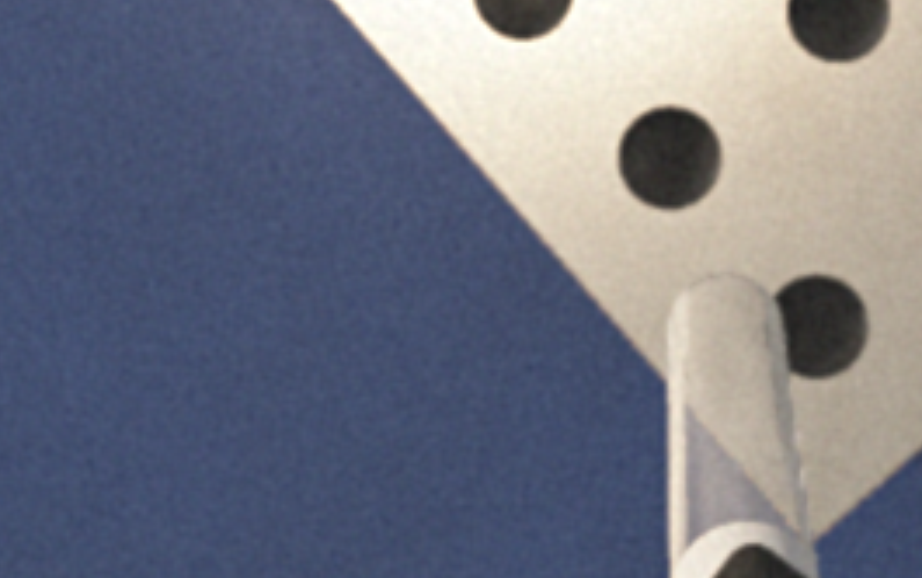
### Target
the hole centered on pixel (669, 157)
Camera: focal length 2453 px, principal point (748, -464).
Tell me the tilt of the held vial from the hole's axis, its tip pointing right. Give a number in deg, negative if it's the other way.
-2
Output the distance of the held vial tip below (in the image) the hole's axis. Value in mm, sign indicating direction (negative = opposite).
5
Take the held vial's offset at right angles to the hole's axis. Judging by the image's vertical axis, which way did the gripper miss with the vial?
Down
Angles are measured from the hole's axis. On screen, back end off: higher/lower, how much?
Lower, 2°
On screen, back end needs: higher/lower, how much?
Higher, 2°
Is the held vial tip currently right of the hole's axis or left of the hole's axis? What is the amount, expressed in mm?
Right, 6 mm
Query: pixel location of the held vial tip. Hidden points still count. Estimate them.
(725, 326)
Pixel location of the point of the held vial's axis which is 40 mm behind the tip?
(740, 531)
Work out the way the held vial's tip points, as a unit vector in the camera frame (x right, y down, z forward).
[-0.04, -0.04, 1.00]
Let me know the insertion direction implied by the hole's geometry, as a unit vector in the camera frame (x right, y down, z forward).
[0.00, 0.00, 1.00]
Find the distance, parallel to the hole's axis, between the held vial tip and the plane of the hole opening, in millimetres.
Can't tell exactly from nearly end-on: roughly 23 to 49 mm. A side view would settle it.
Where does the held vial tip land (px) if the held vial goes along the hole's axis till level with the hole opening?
(728, 212)
